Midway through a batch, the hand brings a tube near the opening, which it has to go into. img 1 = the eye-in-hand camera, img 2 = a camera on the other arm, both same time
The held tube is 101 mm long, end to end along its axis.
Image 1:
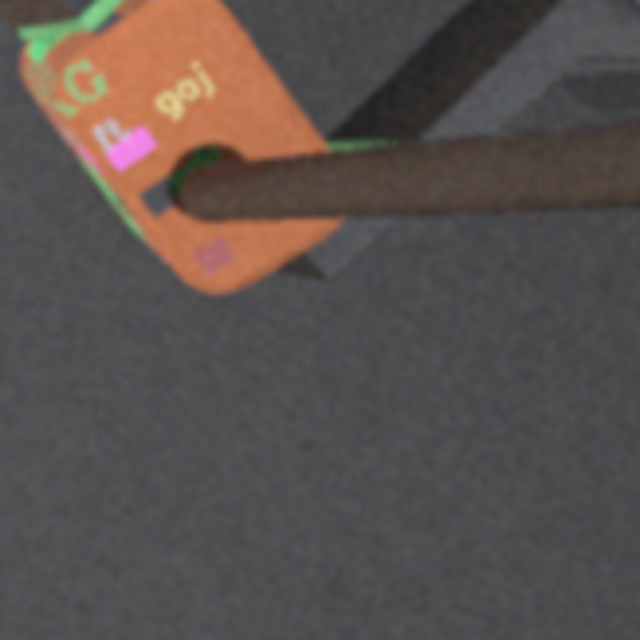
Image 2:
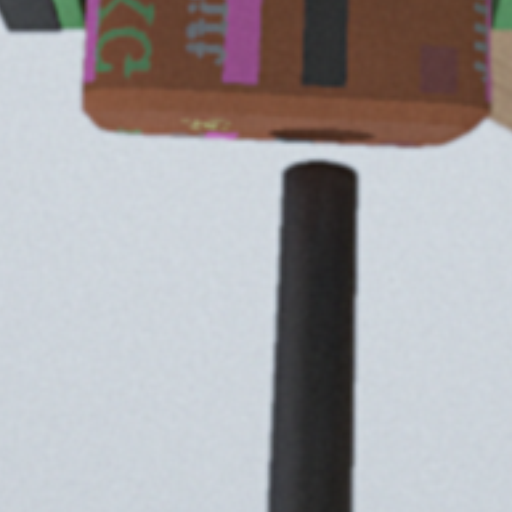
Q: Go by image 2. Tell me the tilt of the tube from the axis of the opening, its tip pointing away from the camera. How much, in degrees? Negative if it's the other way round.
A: +18
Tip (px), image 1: (210, 193)
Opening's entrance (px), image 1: (209, 182)
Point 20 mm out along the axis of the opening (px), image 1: (256, 216)
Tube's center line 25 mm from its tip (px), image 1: (330, 184)
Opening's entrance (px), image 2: (321, 135)
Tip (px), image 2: (320, 175)
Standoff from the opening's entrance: 3.5 mm
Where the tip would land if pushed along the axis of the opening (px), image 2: (321, 136)
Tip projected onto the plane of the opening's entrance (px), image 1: (202, 188)

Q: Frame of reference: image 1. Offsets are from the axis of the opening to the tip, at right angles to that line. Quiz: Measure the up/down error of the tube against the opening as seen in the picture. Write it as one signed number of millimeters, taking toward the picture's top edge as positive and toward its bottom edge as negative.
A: -0.7 mm

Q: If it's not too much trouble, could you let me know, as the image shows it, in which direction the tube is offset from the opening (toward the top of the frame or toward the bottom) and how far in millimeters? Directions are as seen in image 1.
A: Toward the bottom of the frame, 0.7 mm
